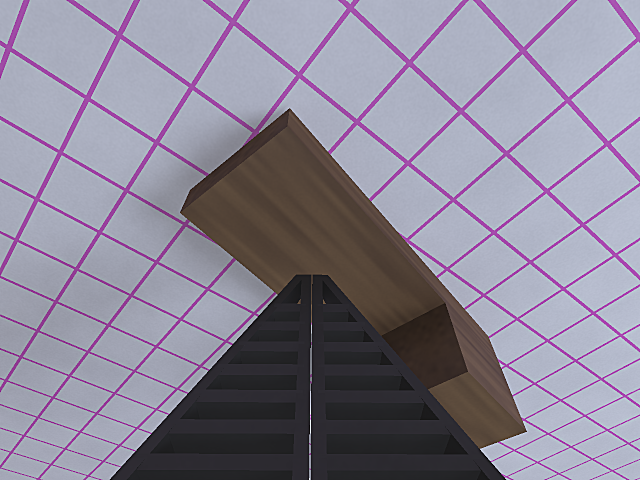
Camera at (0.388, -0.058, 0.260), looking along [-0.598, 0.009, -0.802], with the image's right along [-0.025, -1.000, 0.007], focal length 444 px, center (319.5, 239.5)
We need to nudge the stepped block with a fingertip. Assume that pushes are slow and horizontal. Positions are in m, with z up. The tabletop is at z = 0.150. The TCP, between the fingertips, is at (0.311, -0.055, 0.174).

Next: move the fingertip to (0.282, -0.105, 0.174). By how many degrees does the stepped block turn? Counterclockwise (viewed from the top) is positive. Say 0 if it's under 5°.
-19

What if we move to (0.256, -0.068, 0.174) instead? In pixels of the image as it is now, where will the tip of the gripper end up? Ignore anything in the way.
(356, 405)

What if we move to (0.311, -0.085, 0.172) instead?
(426, 274)

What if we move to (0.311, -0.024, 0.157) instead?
(206, 244)

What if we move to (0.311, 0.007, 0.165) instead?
(87, 265)

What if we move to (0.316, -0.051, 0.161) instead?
(298, 238)
